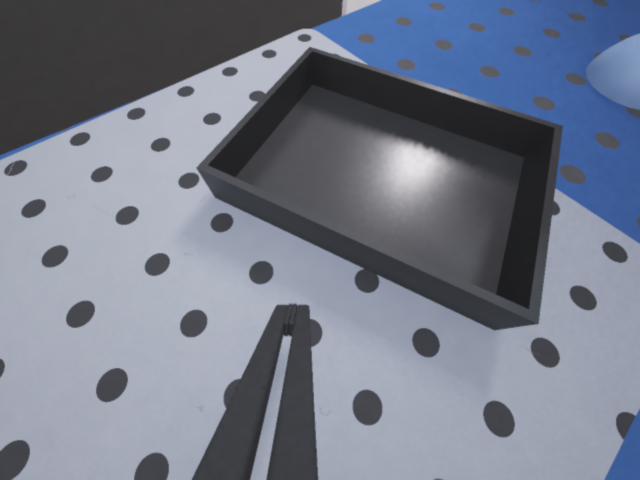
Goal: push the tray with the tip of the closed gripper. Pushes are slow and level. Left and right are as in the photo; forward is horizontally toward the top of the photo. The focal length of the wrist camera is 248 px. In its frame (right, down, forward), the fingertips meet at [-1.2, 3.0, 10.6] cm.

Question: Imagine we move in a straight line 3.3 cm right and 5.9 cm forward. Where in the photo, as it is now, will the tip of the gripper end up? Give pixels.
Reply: [360, 196]

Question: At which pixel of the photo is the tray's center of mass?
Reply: [382, 169]

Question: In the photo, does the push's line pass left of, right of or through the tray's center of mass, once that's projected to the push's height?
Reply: Through it

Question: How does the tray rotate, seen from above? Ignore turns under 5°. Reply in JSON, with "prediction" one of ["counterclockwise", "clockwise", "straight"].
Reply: {"prediction": "straight"}
